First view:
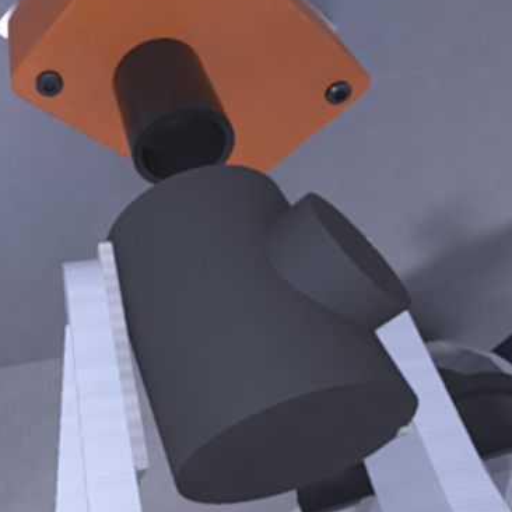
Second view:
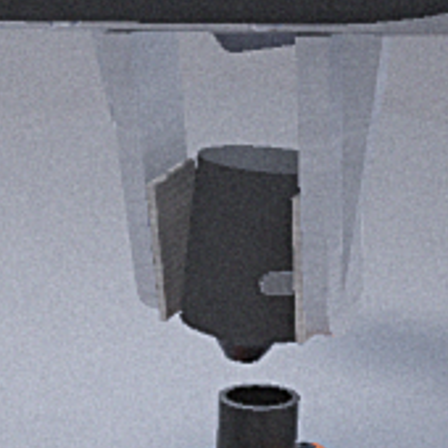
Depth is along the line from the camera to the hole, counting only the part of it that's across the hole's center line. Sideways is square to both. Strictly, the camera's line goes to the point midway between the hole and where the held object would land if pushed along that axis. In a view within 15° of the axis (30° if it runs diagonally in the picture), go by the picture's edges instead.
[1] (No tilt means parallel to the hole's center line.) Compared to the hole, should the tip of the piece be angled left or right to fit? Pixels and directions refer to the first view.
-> Right.
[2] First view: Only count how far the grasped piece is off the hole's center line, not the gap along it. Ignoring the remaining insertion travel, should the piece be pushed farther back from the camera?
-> No.
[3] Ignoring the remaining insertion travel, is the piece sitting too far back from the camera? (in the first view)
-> Yes.
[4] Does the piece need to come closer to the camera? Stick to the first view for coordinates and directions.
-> Yes.
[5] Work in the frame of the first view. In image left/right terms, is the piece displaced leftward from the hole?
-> Yes
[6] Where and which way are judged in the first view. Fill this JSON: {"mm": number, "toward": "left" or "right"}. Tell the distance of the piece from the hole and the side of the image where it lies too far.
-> {"mm": 3, "toward": "left"}
